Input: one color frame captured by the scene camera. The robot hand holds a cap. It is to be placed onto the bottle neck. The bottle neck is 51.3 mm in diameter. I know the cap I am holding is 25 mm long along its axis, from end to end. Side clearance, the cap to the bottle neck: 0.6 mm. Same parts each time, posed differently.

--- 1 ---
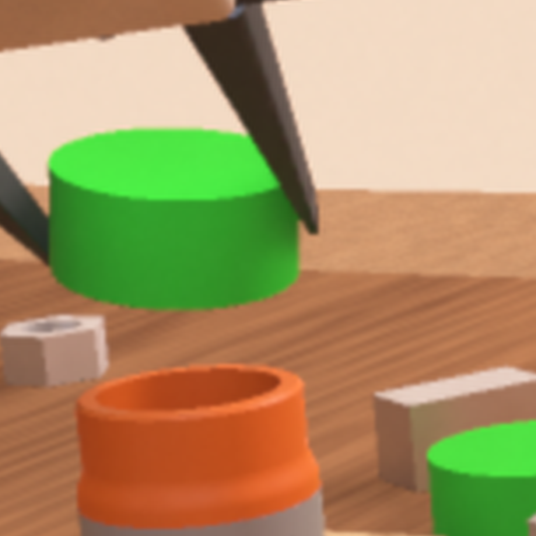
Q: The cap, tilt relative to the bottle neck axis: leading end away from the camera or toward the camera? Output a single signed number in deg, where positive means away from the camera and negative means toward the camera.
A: 9.5
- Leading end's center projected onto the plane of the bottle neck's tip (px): (187,389)

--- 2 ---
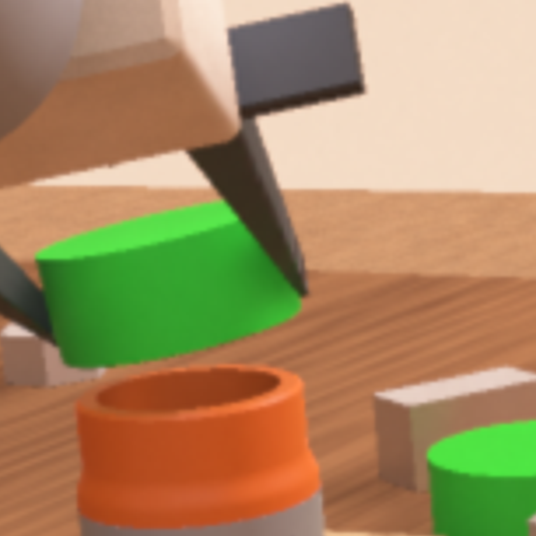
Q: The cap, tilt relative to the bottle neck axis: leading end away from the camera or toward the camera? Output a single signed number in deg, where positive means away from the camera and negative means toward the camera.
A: -2.0
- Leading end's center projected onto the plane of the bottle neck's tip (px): (188,389)

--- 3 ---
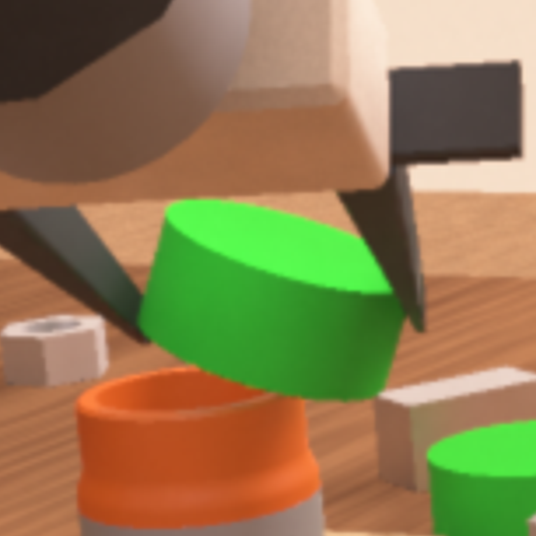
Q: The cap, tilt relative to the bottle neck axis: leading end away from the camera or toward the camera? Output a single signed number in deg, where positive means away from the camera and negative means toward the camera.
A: 5.9
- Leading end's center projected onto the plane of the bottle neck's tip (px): (267,406)

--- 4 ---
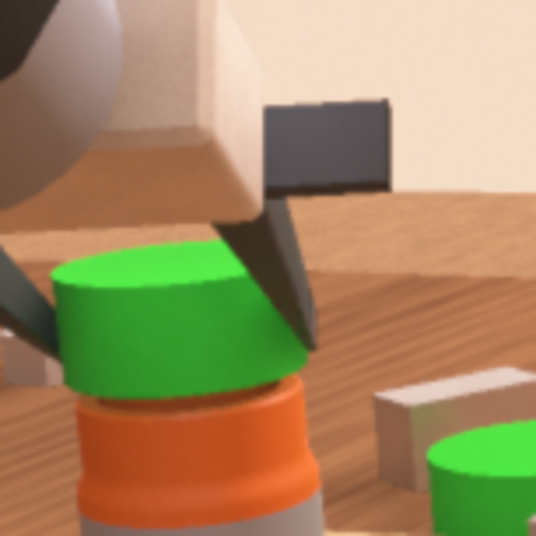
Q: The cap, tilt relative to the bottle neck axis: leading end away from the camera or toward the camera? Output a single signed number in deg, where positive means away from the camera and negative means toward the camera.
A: 0.0
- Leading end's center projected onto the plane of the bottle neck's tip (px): (188,389)

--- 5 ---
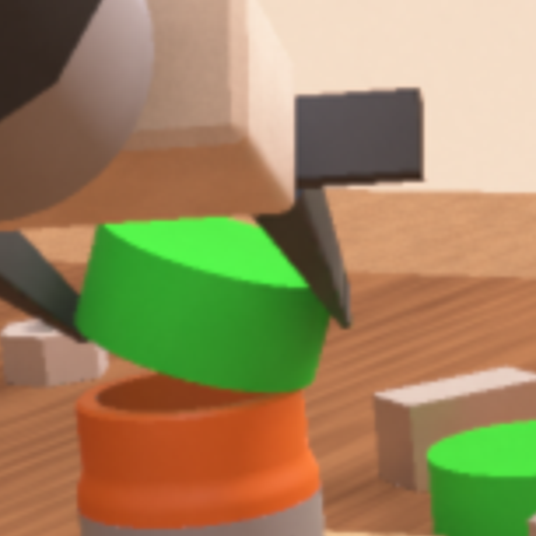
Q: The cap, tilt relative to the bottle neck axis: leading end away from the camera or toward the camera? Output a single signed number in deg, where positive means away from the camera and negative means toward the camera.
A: 5.0
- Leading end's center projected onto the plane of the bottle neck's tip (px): (199,388)

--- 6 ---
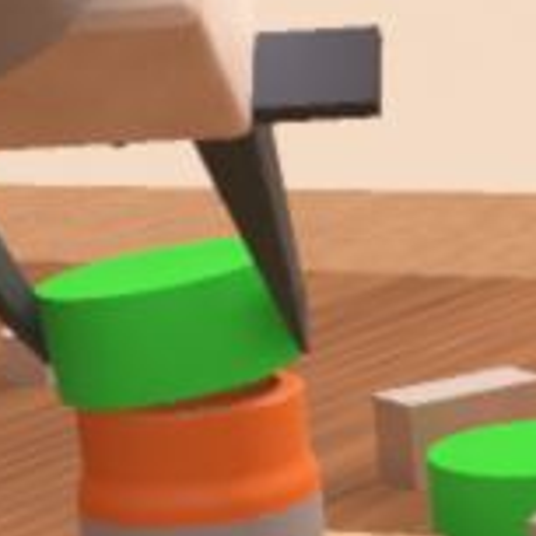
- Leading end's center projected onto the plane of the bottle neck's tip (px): (183,394)
